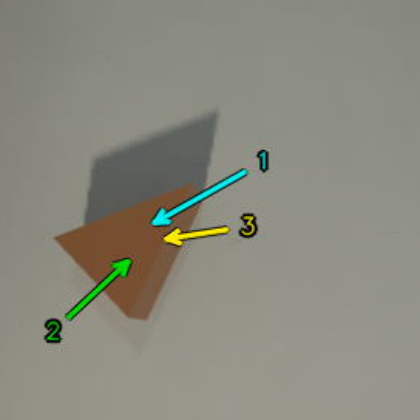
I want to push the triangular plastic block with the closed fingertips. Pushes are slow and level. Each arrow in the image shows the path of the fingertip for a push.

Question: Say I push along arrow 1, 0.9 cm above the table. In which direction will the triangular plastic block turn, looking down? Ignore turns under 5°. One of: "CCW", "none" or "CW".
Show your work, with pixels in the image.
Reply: The push goes from (244, 172) to (155, 222).
In the image, it goes mostly left.
The center of mass is at (134, 251).
The push's line passes above the center of mass.
Pushing left, above the center of mass, turns it counterclockwise.
Answer: CCW
